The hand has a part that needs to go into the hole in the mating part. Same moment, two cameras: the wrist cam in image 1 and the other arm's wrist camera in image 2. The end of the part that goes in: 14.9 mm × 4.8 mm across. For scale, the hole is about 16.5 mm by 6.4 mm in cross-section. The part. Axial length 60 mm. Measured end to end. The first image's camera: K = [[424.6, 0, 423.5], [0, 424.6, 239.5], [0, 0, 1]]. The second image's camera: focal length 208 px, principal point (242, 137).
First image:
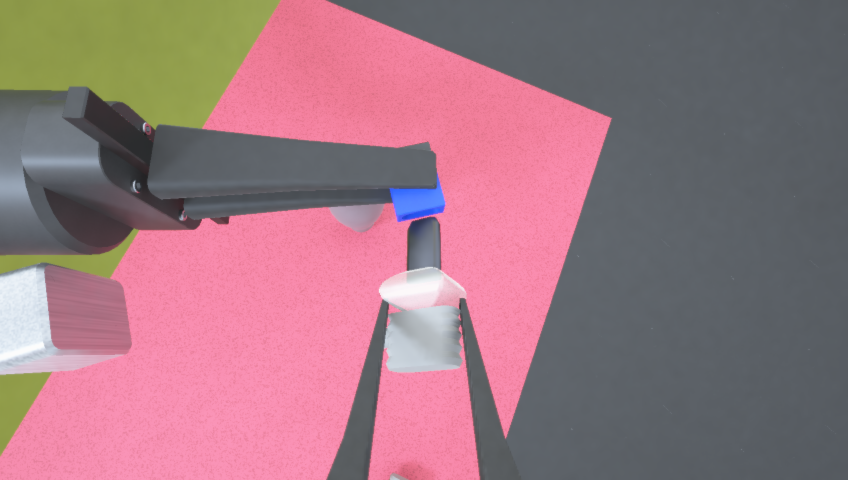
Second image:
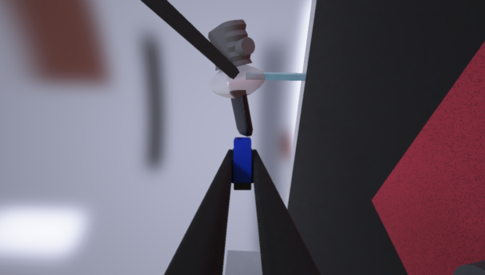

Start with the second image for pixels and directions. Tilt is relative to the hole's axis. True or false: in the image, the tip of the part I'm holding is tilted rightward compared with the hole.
True
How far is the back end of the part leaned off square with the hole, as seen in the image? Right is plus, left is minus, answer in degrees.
-11°
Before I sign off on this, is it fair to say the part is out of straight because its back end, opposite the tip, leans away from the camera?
No
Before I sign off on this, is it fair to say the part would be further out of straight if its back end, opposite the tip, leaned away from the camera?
No
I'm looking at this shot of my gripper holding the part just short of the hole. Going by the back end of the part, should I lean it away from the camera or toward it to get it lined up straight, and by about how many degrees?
Away from the camera, 14°
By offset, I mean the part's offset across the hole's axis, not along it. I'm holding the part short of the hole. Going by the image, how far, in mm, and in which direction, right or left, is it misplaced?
1.9 mm, right
